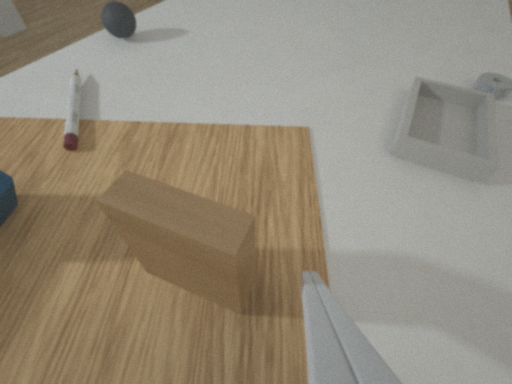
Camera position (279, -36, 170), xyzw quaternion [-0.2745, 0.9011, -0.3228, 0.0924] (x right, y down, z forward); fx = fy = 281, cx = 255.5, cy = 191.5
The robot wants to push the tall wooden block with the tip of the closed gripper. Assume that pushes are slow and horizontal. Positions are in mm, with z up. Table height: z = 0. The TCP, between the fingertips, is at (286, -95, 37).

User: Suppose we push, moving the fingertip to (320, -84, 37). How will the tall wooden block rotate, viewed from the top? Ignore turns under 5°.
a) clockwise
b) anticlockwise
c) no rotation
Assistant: c
